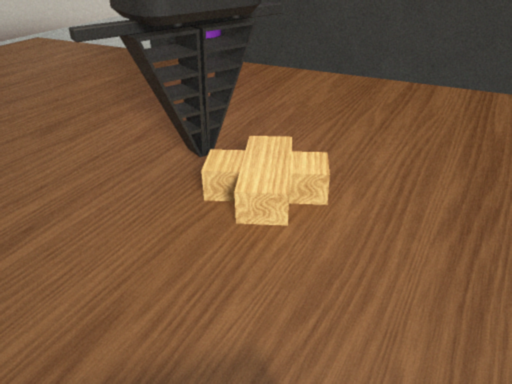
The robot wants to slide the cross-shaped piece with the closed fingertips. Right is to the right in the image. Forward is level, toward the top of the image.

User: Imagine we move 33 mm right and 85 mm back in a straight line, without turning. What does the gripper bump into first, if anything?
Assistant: The cross-shaped piece
